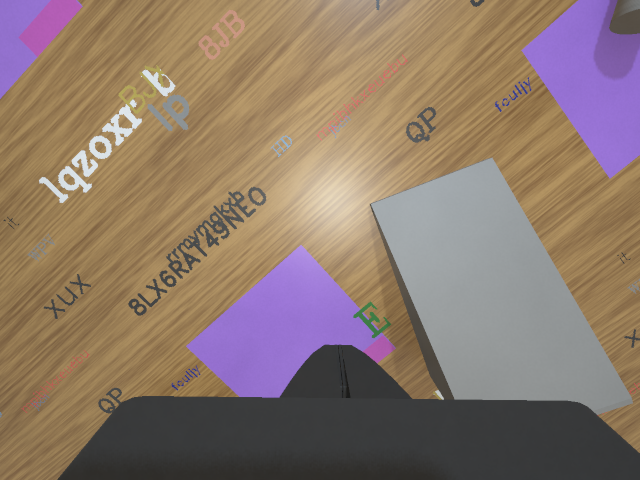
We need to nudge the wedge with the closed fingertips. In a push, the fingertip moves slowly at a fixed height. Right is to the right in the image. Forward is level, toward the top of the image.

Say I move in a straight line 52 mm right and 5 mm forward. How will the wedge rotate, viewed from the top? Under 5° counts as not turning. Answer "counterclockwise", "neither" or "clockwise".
counterclockwise

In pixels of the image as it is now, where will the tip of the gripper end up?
(461, 343)

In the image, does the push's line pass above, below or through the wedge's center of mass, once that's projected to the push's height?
Below it

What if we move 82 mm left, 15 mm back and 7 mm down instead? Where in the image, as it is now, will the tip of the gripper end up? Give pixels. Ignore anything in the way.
(152, 378)

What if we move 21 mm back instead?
(337, 399)
